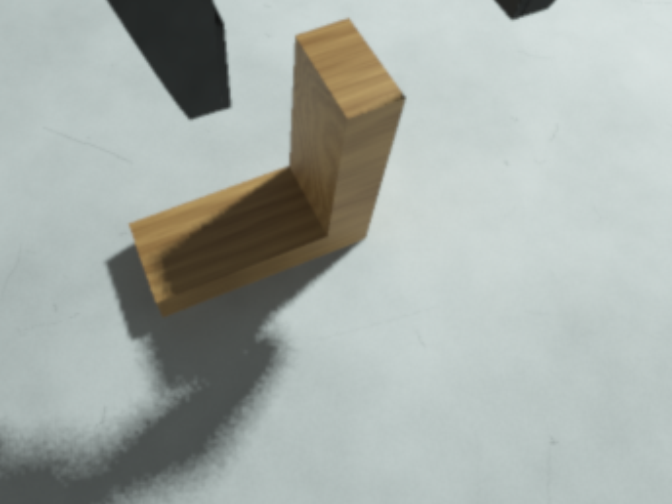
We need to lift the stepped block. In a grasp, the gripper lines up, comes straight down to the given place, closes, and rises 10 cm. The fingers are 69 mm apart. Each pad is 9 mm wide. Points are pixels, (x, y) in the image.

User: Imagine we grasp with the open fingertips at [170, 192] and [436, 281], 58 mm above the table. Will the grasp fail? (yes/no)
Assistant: yes
